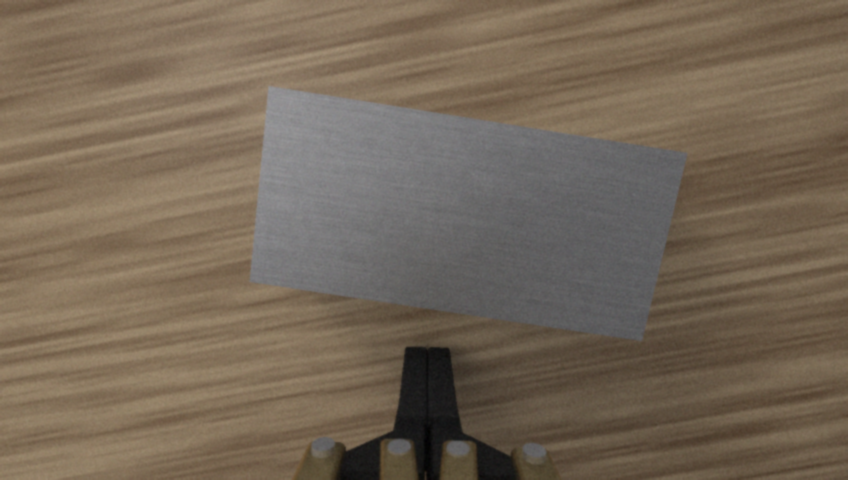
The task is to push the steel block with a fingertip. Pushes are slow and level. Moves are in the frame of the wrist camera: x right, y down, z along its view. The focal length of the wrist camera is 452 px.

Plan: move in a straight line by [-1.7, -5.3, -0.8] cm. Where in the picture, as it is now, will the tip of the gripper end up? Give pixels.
[370, 210]

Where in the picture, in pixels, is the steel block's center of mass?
[459, 213]

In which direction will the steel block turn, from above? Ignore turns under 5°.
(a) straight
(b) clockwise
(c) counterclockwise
b

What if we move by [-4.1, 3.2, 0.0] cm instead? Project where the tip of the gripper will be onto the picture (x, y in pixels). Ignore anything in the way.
[299, 476]

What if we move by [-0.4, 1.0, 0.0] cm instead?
[414, 407]
